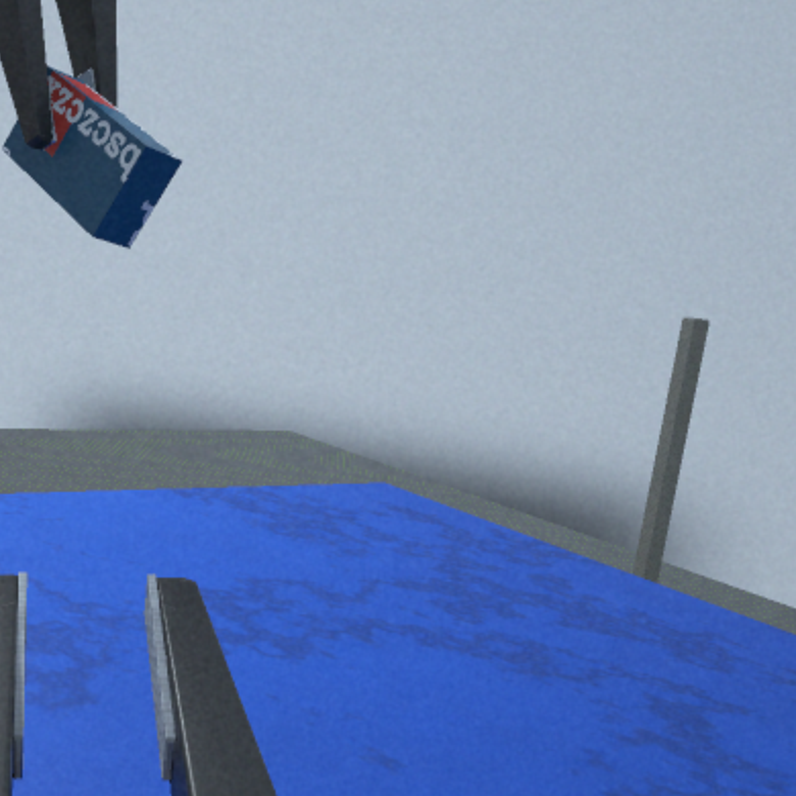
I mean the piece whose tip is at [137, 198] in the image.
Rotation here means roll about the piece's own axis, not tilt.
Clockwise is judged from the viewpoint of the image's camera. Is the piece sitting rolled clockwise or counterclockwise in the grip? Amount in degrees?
clockwise, 9°

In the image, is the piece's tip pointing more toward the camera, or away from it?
toward

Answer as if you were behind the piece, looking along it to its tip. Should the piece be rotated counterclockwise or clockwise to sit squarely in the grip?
clockwise

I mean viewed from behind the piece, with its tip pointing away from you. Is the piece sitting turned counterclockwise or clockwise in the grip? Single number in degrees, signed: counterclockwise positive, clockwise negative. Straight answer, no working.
9
